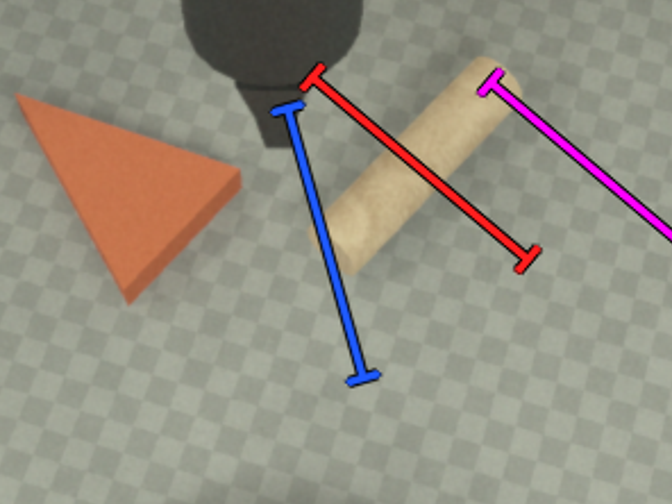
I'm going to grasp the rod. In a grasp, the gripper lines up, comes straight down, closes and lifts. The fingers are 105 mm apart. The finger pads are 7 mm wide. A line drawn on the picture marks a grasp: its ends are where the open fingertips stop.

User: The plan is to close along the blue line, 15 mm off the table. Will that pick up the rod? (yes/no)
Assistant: no
